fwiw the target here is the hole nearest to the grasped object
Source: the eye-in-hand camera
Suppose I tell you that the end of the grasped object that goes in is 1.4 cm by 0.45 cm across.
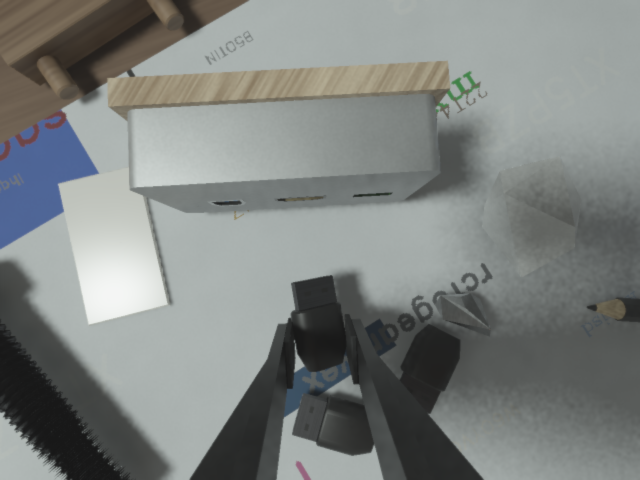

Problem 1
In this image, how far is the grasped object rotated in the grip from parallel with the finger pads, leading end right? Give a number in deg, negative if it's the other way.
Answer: -6

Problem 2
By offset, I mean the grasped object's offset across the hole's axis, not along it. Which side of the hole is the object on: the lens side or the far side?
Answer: the far side

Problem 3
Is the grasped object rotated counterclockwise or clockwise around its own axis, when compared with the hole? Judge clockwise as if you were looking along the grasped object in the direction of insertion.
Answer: clockwise

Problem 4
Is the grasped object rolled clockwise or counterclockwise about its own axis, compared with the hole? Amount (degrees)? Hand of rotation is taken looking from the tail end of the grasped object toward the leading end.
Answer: clockwise, 28 degrees

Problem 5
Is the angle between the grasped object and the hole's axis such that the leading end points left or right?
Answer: left

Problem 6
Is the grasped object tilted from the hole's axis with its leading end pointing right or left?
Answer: left
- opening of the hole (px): x=300, y=198
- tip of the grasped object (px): x=310, y=278
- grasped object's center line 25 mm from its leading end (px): x=323, y=356
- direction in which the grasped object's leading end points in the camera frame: [-0.17, -0.98, 0.05]
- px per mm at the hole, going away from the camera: 0.6
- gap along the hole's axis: 25.6 mm
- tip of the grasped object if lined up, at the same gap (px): x=305, y=279
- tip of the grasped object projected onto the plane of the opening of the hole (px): x=306, y=200
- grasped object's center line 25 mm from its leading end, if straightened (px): x=315, y=357
